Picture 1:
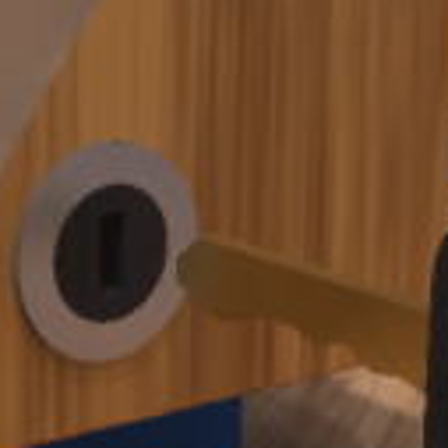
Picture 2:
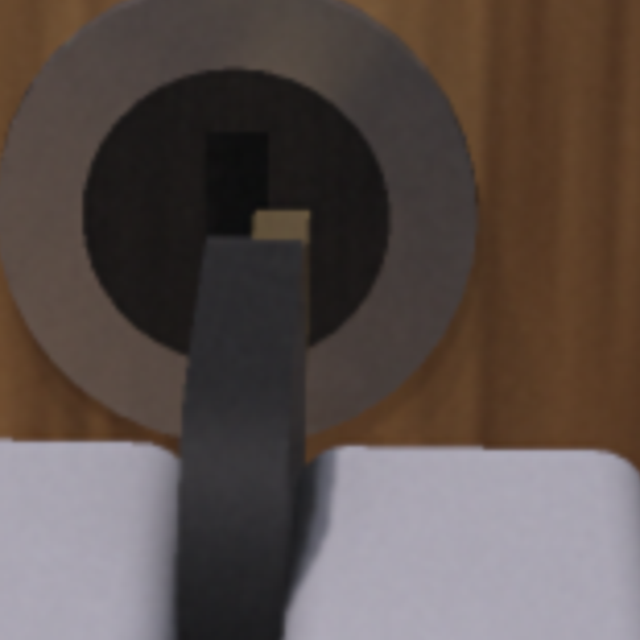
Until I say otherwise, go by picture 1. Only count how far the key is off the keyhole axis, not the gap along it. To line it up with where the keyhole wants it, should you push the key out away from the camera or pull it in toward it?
Pull in
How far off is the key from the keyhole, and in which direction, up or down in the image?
1 mm up
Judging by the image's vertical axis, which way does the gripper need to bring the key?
Down
